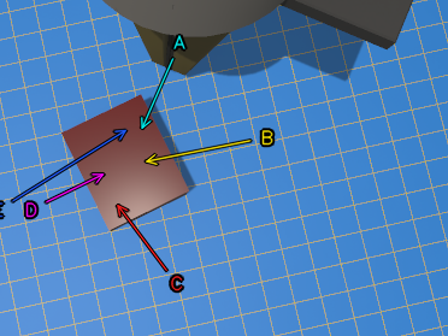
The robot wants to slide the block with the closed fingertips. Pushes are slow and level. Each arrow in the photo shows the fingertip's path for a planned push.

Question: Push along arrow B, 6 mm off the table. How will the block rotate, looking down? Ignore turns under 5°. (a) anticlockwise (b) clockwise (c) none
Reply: c
